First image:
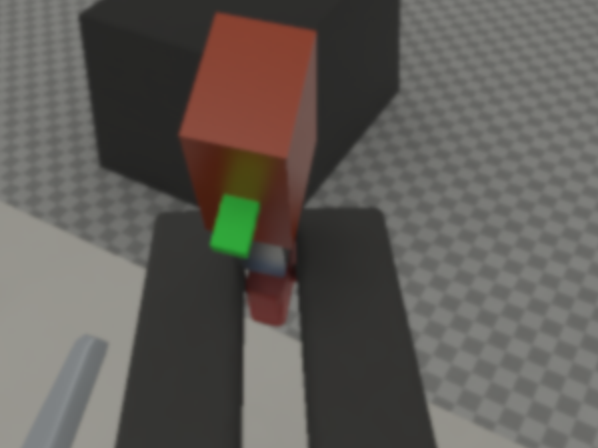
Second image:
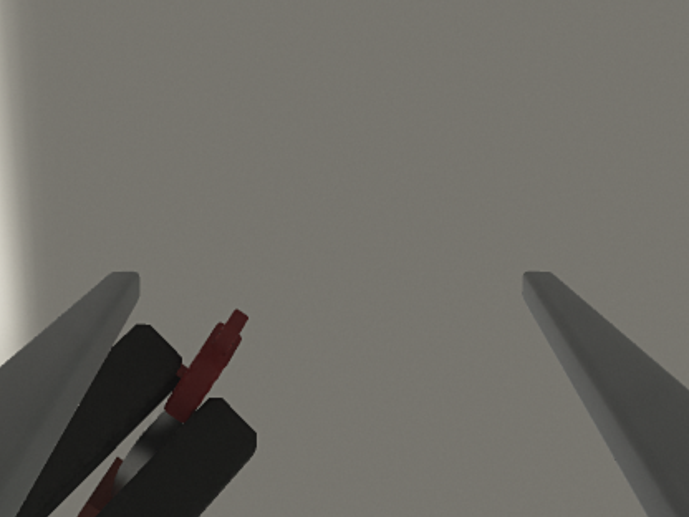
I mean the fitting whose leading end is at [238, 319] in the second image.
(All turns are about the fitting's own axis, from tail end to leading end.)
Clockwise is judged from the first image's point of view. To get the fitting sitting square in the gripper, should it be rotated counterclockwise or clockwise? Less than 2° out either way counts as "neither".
counterclockwise

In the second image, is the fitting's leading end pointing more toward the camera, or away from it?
toward

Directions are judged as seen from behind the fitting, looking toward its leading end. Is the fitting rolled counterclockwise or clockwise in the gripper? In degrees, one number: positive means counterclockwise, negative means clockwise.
-14

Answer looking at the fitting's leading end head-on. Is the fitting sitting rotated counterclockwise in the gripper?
yes
